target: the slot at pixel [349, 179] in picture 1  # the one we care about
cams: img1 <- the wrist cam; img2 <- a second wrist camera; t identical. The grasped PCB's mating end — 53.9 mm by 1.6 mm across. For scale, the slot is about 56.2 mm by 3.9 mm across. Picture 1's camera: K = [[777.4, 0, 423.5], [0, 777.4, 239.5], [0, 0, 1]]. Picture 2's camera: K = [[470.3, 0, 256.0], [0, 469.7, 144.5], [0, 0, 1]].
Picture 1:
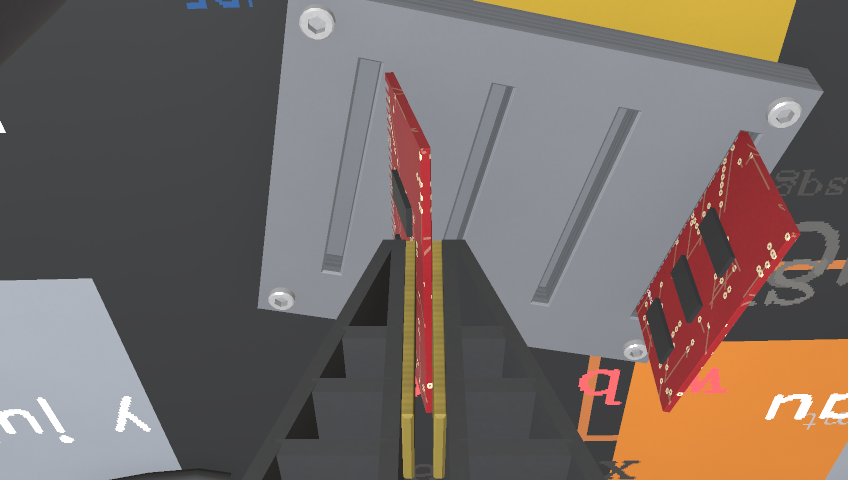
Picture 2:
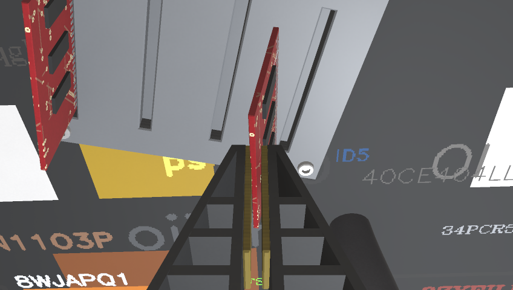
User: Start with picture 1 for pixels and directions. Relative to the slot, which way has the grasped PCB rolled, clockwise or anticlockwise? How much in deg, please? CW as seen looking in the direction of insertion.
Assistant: 12° anticlockwise
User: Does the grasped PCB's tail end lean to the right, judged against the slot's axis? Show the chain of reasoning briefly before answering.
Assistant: Leading end at (394, 199)
30 mm back along its center line: (423, 282)
If it were straight, that would be at (389, 309)
The difference has a component of 31.2 px to the right
At about 5.76 px/mm, that's 31.2 / 5.76 = 5.4 mm
Its tail end leans asin(5.4 / 30) = 10° that way, so its leading end points to the left
Final answer: Yes
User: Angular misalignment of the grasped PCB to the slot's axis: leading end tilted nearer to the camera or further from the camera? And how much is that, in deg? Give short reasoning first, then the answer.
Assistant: Leading end at (394, 199)
30 mm back along its center line: (423, 282)
If it were straight, that would be at (389, 309)
The difference has a component of 24.9 px nearer to the camera
At about 3.96 px/mm, that's 24.9 / 3.96 = 6.3 mm
Its tail end leans asin(6.3 / 30) = 12° that way, so its leading end points further from the camera
Final answer: 12° further
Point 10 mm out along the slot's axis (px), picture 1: (345, 211)
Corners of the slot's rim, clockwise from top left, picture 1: (360, 60), (381, 64), (340, 274), (323, 271)
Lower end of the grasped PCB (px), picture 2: (275, 95)
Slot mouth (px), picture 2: (303, 88)
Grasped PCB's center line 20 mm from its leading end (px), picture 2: (263, 142)
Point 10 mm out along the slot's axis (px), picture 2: (305, 106)
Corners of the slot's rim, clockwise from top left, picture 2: (322, 8), (335, 11), (287, 151), (277, 150)
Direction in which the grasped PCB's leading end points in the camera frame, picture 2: [0.20, -0.77, 0.61]
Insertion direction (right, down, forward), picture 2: [0.00, -0.65, 0.76]
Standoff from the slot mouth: 5.3 mm
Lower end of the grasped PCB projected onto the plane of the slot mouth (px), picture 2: (274, 86)
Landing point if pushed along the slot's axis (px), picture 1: (395, 183)
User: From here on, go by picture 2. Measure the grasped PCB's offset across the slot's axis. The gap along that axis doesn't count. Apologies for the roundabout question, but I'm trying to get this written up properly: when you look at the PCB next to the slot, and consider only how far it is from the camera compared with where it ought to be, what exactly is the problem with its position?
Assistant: It's too close to the camera
